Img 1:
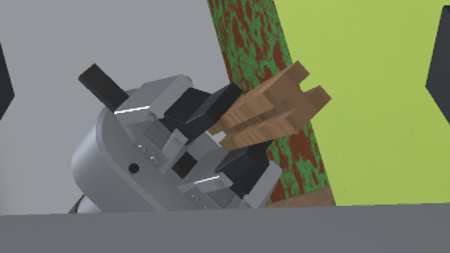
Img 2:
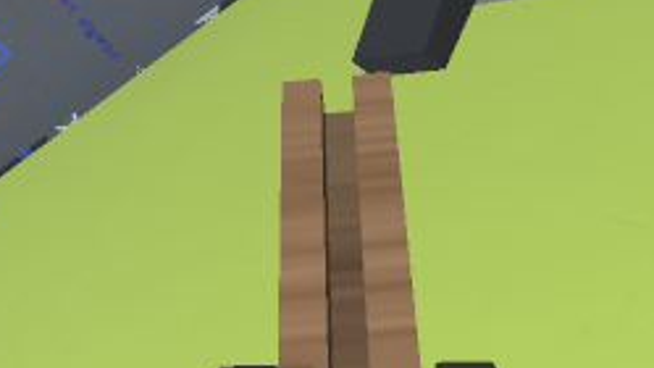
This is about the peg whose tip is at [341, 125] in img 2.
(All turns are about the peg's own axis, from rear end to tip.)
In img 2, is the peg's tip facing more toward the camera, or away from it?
away
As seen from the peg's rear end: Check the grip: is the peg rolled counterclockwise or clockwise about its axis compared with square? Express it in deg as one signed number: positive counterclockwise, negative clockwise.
+4
